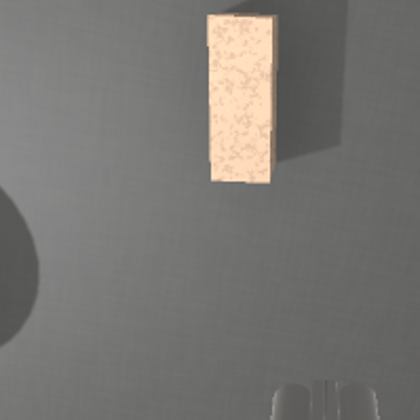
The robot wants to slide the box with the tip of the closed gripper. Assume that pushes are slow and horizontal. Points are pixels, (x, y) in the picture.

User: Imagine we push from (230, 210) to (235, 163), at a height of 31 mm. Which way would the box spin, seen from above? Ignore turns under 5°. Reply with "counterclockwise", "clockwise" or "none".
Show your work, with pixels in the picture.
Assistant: In the picture, it goes mostly up.
The center of mass is at (244, 96). Projected to the push's height, it's at (241, 100).
The push's line passes through the center of mass.
Pushing up, through the center of mass, slides it with almost no turn.
Answer: none
